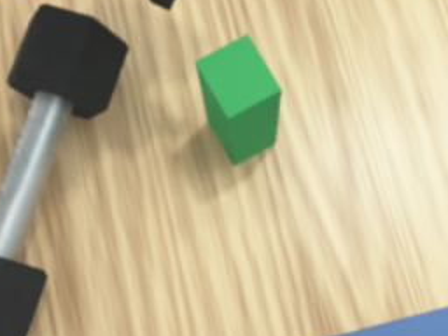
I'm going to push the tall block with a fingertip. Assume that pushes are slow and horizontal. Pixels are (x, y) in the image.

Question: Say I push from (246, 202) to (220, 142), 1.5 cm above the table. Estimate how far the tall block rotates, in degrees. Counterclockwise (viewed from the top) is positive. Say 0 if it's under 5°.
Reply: -33
